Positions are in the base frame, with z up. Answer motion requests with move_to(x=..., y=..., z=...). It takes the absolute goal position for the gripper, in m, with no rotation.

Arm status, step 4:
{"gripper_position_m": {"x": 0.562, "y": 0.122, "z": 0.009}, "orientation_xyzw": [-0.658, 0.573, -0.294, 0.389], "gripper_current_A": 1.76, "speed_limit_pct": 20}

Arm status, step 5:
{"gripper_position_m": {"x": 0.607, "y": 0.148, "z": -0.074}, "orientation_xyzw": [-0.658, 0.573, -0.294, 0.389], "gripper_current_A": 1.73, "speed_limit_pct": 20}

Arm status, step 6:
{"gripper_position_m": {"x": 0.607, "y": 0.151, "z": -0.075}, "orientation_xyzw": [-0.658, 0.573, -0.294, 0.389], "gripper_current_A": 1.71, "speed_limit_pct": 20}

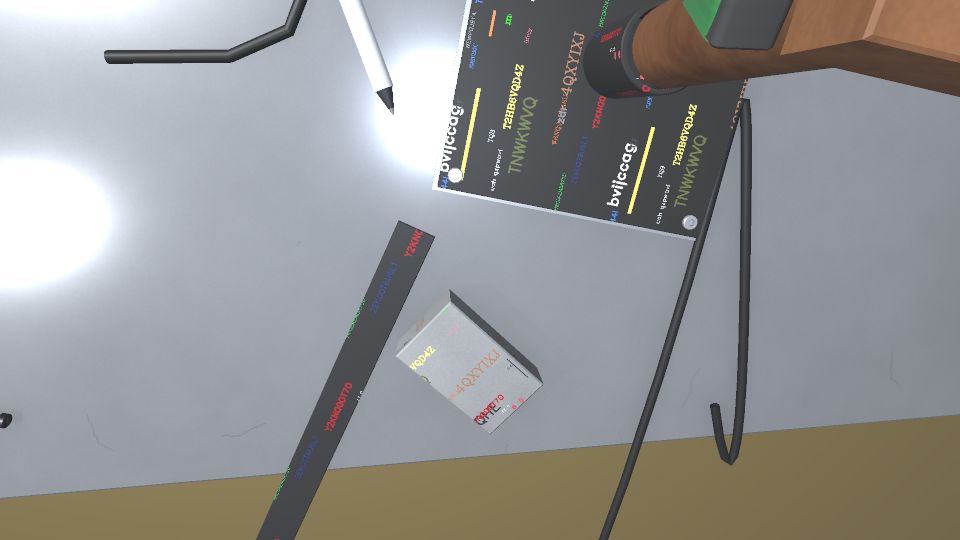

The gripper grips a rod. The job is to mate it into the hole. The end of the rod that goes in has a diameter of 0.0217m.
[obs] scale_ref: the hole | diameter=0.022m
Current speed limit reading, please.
20%
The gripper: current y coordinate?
0.151
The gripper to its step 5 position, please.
move_to(x=0.607, y=0.148, z=-0.074)
